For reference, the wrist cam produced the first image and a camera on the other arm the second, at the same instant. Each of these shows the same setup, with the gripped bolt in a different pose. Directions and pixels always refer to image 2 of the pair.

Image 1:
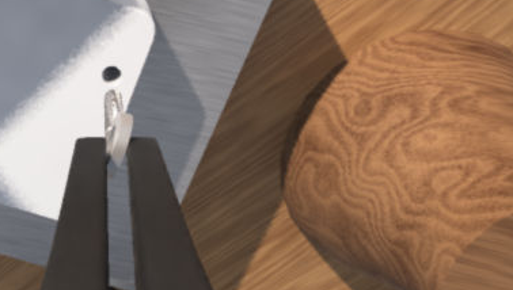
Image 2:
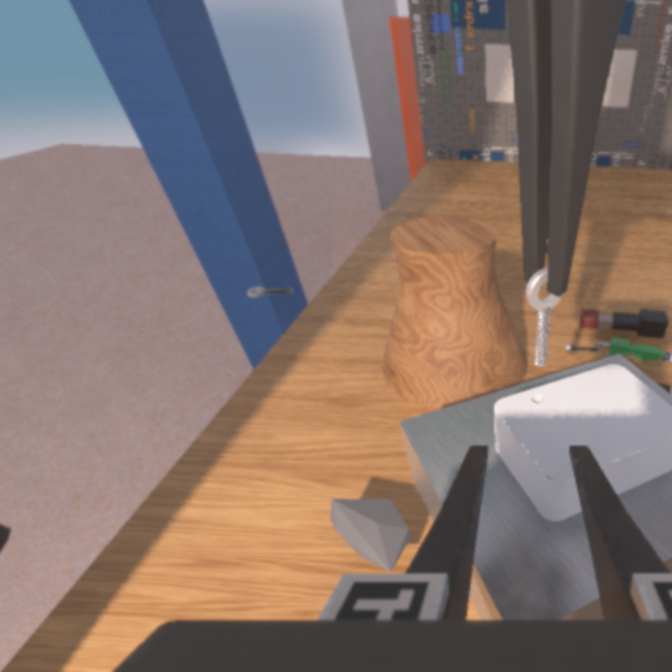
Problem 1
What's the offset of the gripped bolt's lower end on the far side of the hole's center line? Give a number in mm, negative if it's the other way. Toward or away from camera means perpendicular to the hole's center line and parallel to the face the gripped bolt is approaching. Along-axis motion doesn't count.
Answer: 0

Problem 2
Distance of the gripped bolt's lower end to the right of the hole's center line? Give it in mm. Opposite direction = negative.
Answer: 0

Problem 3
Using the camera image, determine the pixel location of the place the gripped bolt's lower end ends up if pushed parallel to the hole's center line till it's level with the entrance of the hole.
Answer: x=537, y=398

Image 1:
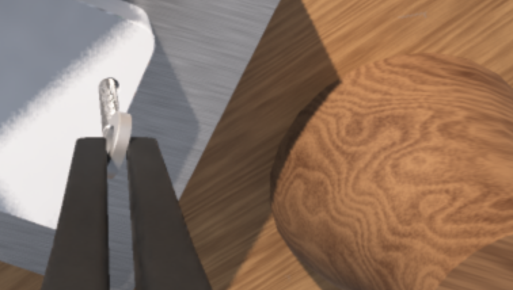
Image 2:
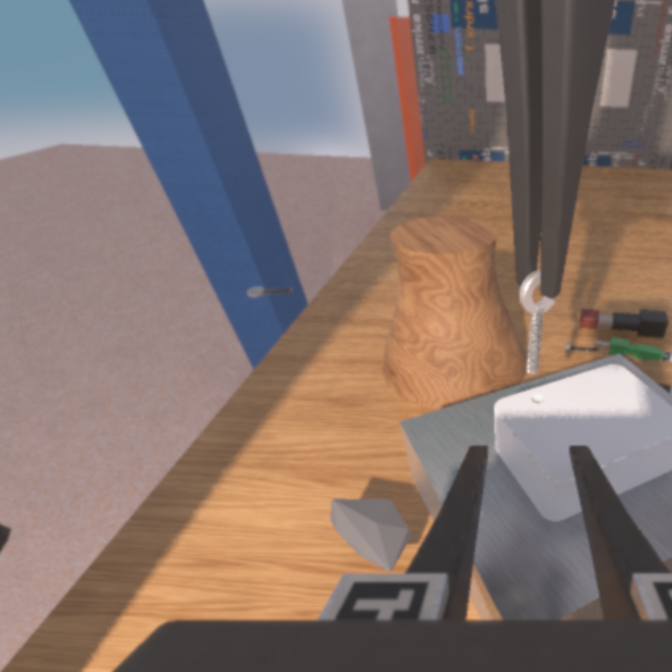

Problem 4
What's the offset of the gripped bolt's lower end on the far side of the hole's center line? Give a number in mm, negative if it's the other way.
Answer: -6

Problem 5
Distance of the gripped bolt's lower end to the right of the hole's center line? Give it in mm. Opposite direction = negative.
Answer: -3

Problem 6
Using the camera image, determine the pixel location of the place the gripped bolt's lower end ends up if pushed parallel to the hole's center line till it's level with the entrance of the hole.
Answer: x=530, y=407

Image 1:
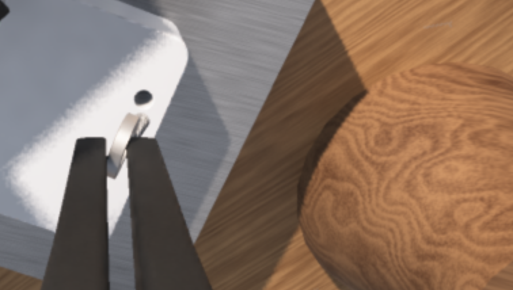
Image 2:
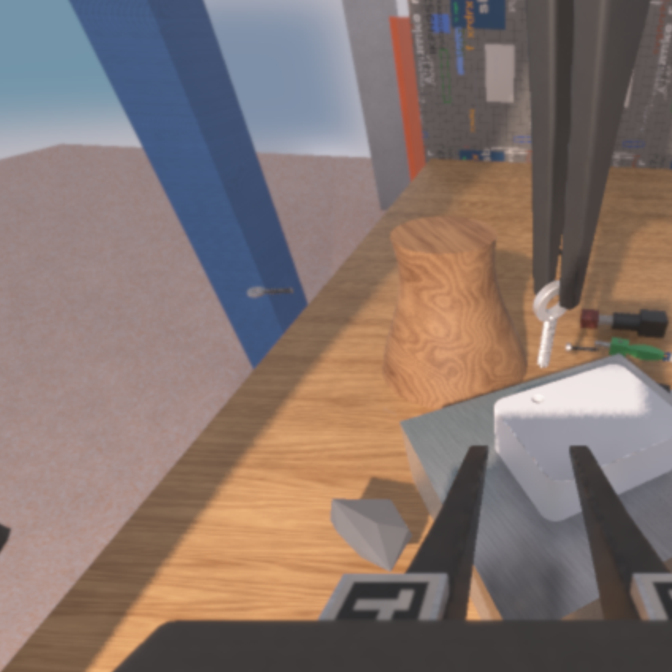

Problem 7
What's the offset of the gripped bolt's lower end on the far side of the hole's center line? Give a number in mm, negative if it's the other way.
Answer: -1

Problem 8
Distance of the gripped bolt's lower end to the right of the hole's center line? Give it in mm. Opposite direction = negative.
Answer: +1

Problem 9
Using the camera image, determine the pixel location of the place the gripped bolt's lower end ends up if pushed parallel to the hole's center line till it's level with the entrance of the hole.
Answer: x=540, y=400

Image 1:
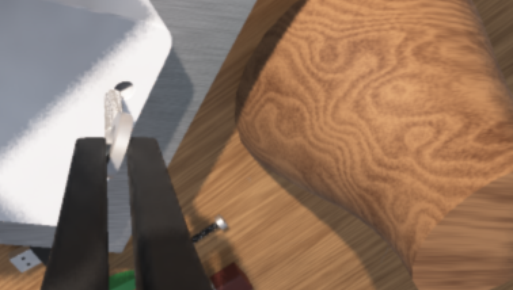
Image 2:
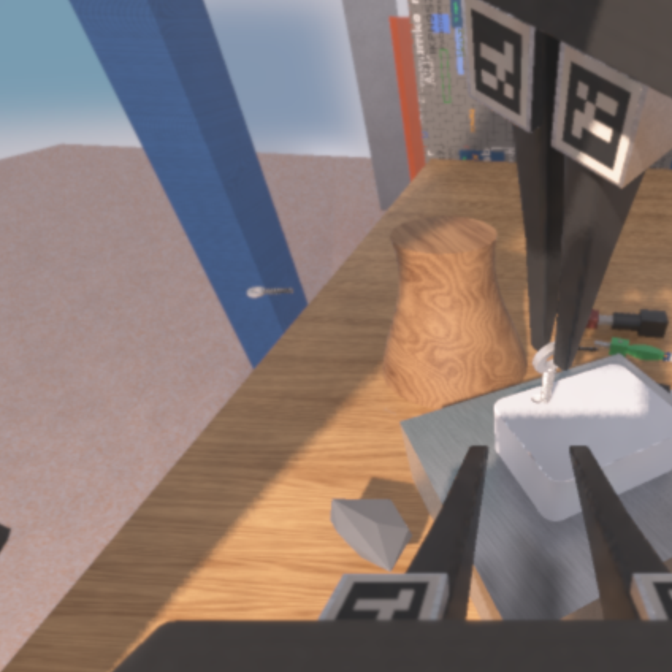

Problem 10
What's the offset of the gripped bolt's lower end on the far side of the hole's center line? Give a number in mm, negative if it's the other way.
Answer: -1

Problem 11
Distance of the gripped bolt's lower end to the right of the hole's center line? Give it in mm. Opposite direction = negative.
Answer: +3

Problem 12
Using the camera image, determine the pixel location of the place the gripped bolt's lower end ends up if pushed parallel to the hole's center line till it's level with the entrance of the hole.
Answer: x=544, y=401

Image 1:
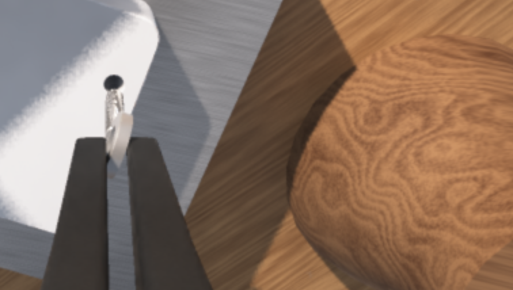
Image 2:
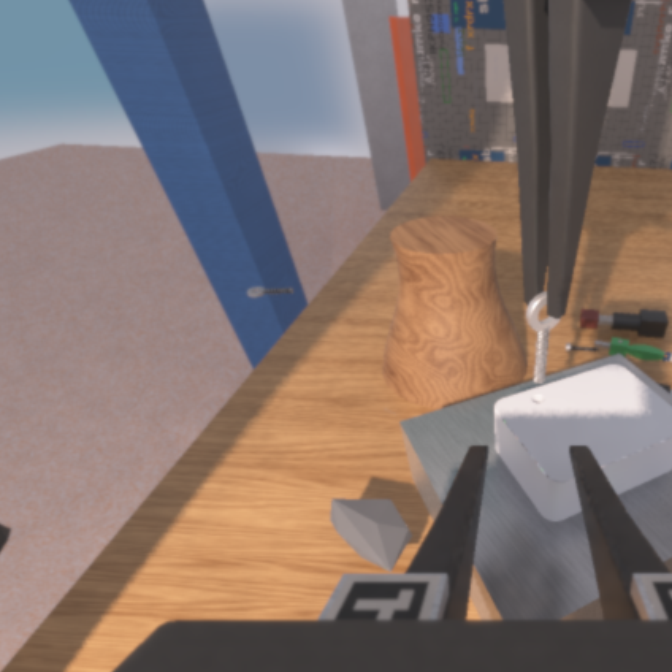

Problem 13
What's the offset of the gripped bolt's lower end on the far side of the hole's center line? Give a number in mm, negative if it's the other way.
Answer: 0

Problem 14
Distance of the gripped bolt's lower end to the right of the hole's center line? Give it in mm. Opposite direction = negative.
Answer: 0

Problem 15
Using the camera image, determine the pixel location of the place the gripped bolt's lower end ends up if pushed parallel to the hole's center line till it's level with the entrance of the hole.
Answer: x=537, y=398
